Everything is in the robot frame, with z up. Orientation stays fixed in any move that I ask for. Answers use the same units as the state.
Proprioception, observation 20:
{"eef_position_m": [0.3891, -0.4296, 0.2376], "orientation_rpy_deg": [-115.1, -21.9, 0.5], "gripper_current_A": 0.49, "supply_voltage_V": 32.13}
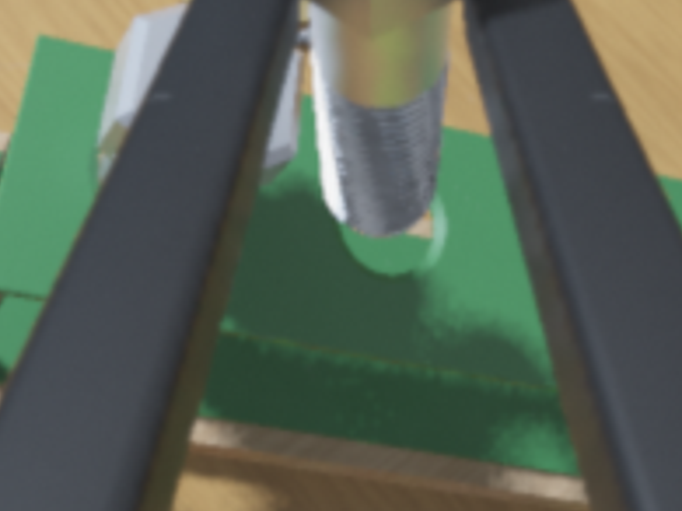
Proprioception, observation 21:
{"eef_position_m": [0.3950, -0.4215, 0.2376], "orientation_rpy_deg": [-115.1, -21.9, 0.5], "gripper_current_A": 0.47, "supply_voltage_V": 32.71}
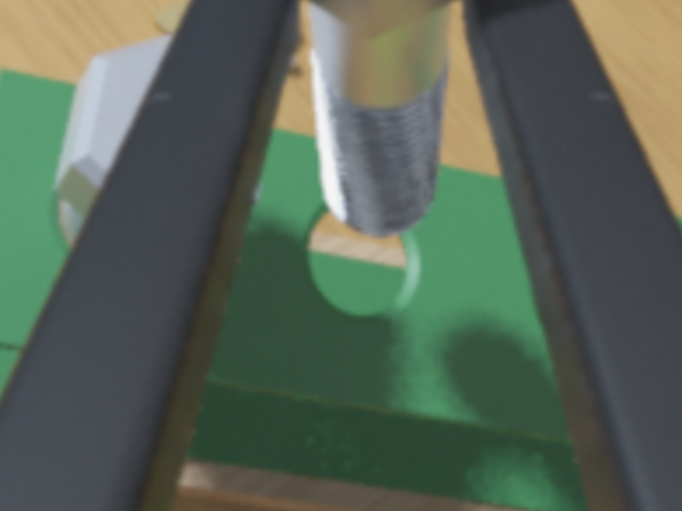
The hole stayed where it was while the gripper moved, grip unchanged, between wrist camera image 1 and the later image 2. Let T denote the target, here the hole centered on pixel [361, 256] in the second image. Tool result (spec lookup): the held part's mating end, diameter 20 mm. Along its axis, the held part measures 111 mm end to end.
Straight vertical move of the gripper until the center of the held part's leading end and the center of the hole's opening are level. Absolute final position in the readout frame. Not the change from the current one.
[0.3950, -0.4215, 0.2005]

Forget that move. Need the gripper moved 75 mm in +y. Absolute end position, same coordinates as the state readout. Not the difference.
[0.3950, -0.3465, 0.2376]

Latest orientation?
[-115.1, -21.9, 0.5]
